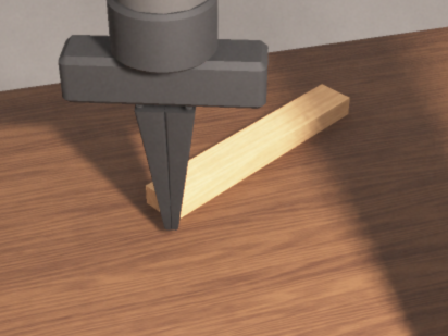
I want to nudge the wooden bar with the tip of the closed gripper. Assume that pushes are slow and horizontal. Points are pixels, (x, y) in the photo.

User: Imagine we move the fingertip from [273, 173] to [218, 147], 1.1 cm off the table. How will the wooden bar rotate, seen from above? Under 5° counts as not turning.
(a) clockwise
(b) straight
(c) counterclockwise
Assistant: a
